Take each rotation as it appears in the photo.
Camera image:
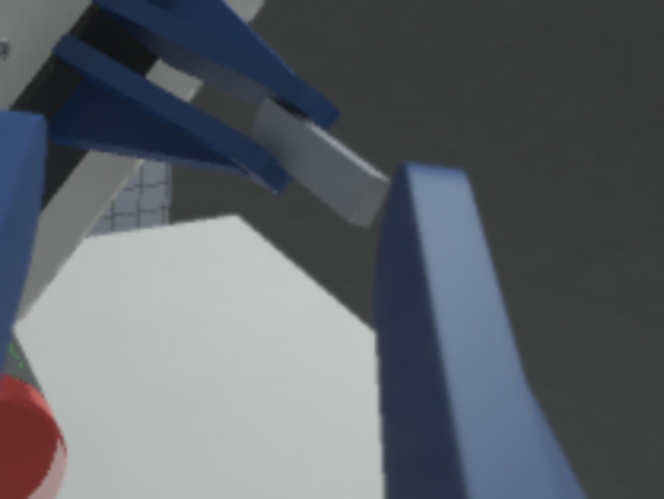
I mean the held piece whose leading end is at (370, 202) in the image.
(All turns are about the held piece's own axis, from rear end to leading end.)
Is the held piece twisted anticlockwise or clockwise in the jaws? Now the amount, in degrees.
19 deg anticlockwise
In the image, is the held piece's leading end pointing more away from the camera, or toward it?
toward
